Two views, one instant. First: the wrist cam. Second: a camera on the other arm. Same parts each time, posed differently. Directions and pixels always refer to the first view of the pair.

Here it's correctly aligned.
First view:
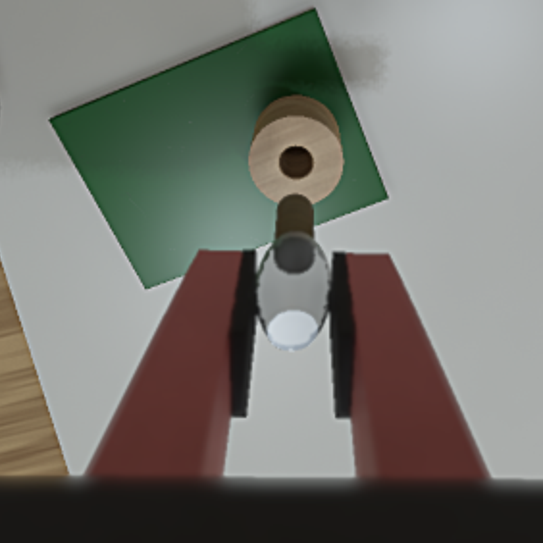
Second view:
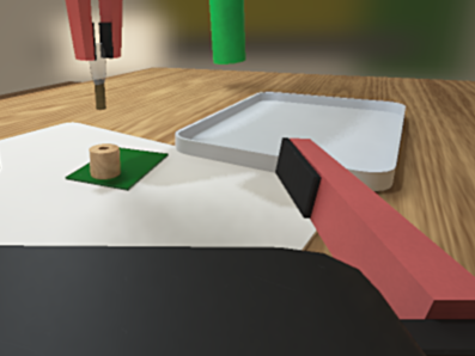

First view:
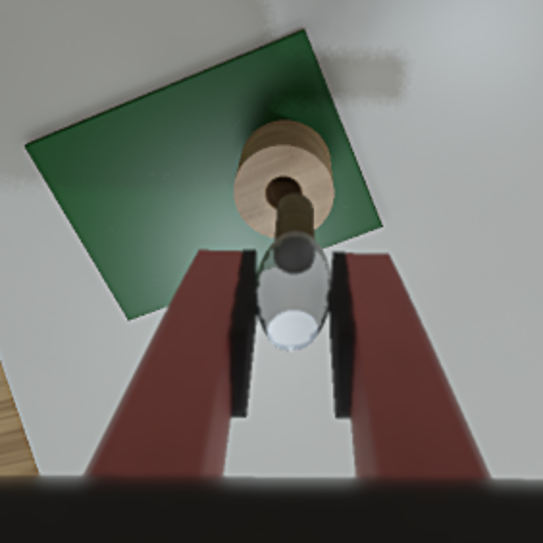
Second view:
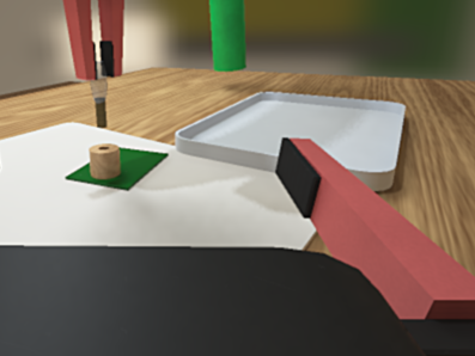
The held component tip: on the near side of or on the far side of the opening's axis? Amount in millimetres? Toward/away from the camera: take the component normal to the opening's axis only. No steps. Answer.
near side, 3.5 mm
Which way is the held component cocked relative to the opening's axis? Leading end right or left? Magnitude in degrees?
0°
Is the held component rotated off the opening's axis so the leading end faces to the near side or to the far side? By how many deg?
0°
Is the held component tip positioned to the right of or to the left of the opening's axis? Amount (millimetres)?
right, 2.5 mm
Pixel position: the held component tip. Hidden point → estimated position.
x=295, y=209

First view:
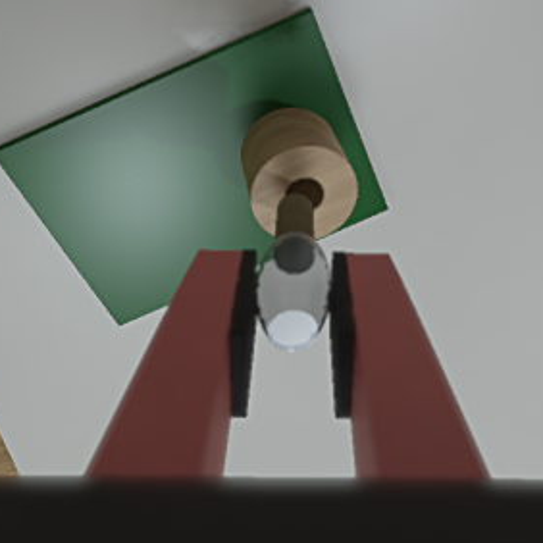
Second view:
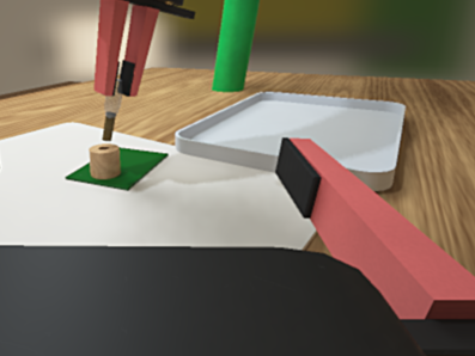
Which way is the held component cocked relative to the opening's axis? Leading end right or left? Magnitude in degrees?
right, 7°
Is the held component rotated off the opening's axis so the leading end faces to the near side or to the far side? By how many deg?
far side, 10°
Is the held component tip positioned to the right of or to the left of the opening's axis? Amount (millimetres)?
left, 2.9 mm
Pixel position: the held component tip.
x=295, y=210

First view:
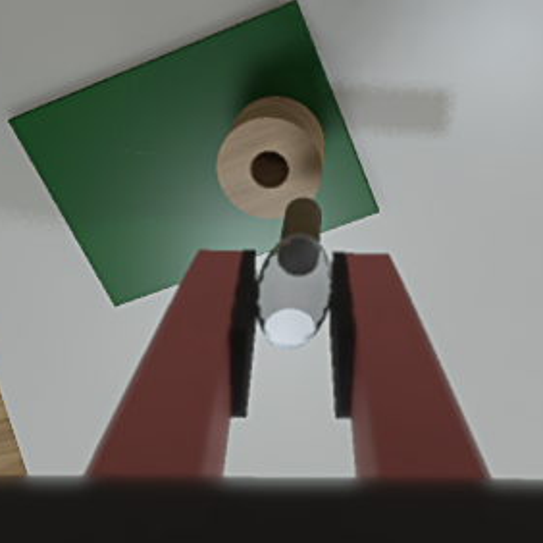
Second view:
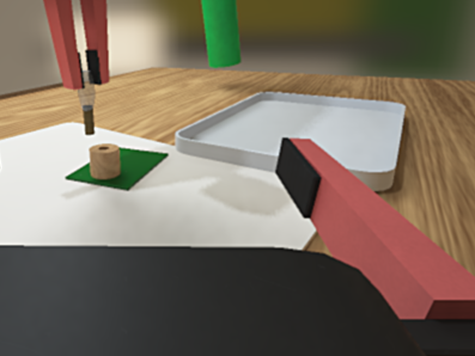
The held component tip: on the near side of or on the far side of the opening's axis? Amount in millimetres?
far side, 3.9 mm
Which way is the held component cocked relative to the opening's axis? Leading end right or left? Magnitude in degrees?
0°
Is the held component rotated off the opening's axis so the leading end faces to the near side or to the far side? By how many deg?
0°
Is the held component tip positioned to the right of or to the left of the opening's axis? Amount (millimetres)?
right, 8.6 mm
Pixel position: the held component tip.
x=303, y=213

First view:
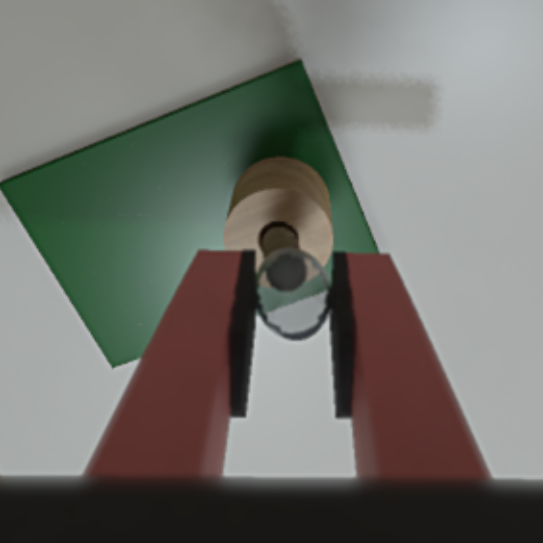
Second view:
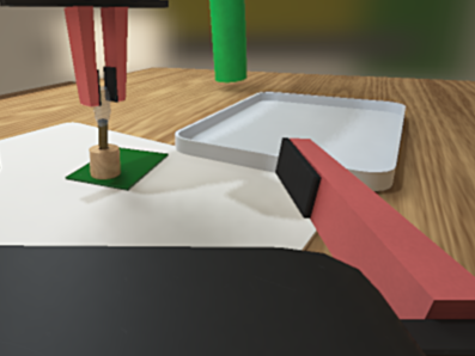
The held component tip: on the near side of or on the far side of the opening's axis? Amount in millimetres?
far side, 0.1 mm
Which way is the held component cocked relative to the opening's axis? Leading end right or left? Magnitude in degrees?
left, 4°
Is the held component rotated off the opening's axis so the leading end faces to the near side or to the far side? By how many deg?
far side, 12°
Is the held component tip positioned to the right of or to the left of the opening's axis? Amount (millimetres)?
right, 0.3 mm
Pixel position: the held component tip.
x=279, y=244
